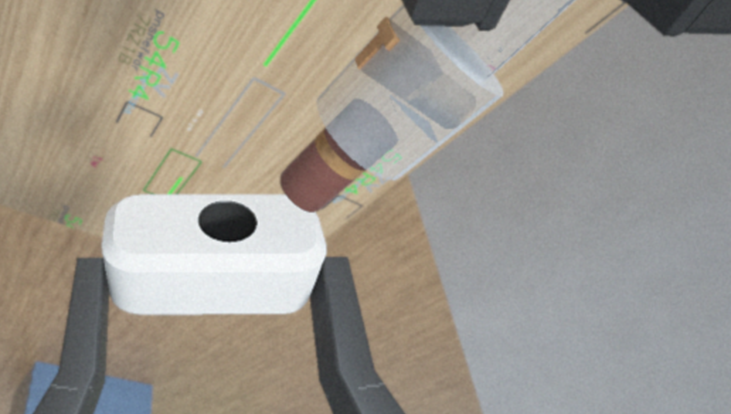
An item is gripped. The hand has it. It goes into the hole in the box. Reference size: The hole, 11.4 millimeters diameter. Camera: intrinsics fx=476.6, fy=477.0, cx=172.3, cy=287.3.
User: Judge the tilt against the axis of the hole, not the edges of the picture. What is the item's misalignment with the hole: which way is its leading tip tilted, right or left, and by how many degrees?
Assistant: Left, 29 degrees

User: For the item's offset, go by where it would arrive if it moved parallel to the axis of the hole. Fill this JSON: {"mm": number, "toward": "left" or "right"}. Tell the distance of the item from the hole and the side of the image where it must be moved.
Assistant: {"mm": 12.3, "toward": "left"}
